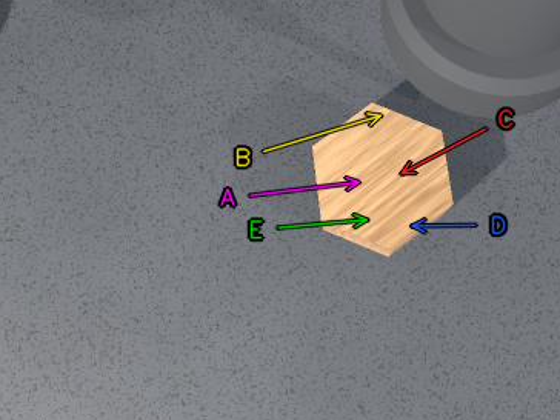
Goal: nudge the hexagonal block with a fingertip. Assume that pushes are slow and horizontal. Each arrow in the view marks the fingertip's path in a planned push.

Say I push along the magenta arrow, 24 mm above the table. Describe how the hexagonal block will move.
It slides along with almost no turn.
